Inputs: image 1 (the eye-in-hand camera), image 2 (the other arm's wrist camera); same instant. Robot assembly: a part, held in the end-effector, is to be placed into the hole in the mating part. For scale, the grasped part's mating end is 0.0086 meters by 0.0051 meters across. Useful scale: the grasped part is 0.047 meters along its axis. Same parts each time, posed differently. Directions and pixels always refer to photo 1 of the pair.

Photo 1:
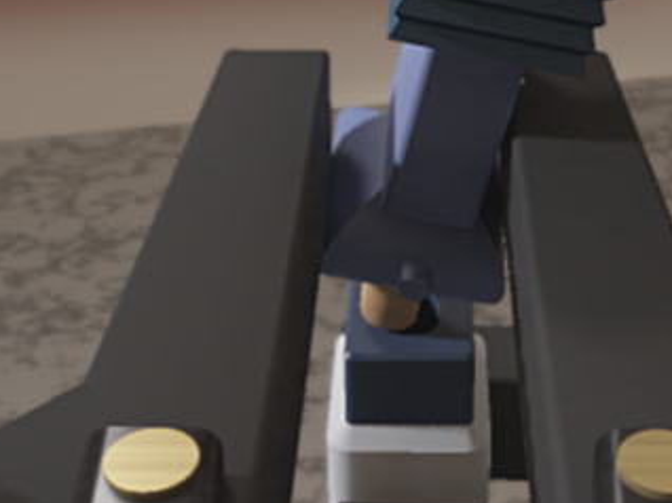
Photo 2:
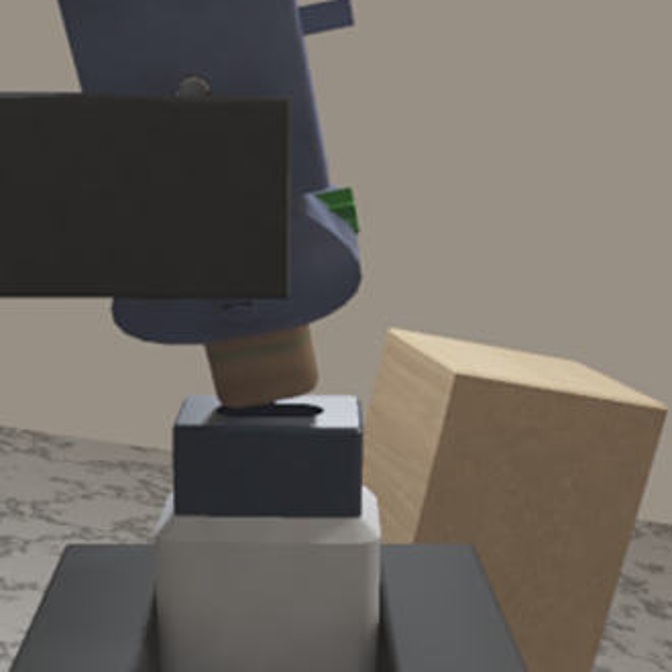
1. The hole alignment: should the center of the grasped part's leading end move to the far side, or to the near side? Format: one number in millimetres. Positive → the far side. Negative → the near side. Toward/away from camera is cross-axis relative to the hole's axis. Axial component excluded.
0
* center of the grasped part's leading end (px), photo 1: (388, 296)
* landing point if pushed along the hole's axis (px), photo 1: (388, 307)
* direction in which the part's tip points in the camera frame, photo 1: [-0.23, 0.81, 0.54]
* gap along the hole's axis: 1 mm

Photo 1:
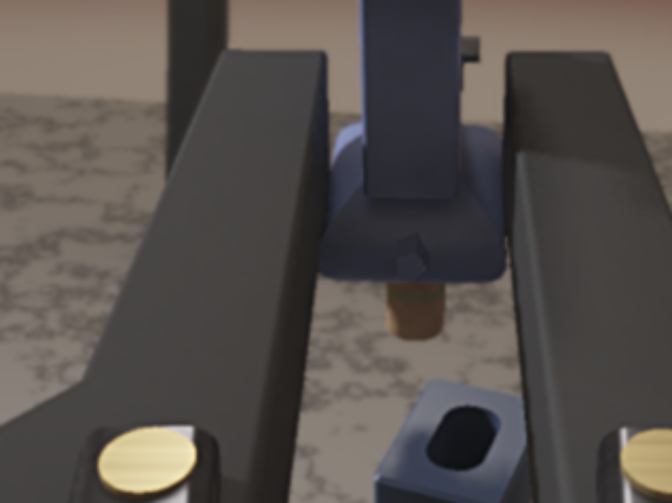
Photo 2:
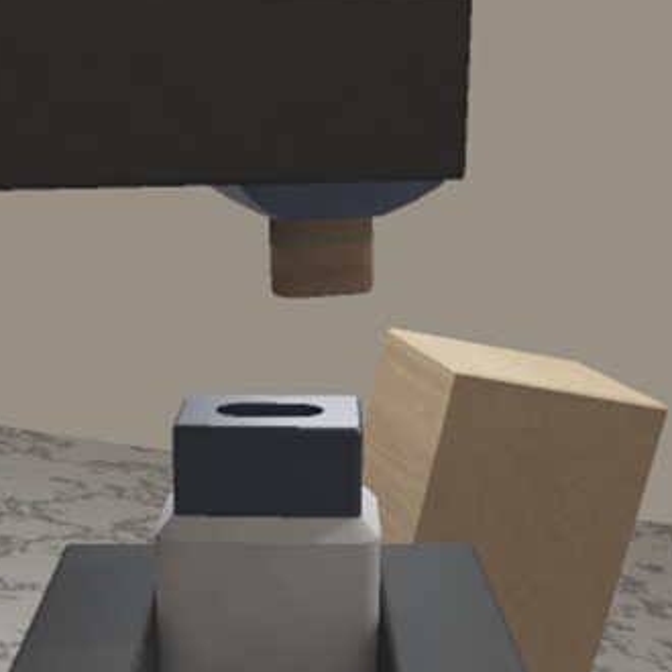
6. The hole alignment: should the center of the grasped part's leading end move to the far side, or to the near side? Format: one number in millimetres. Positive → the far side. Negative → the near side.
-6
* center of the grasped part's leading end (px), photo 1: (416, 313)
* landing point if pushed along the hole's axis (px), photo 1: (416, 394)
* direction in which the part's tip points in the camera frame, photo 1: [0.00, 0.91, 0.40]
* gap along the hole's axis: 9 mm
